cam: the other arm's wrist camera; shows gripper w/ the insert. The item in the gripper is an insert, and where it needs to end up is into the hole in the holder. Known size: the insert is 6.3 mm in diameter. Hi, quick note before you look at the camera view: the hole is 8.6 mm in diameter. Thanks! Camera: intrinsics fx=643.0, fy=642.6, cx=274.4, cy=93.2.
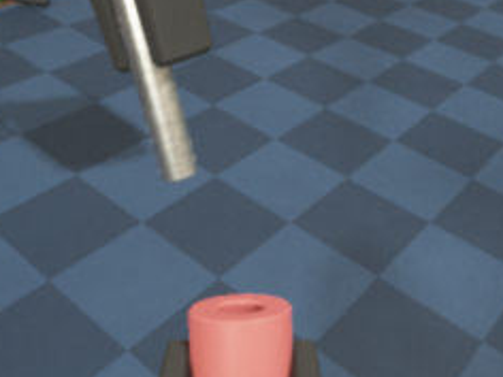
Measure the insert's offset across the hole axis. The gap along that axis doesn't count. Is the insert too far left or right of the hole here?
left

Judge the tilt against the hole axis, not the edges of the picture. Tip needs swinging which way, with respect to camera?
Toward the camera.

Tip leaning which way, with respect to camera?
Away from the camera.

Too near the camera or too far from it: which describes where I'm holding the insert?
Too near the camera.

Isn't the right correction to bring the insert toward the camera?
No

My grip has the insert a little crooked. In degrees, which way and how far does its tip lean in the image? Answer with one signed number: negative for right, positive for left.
-13°
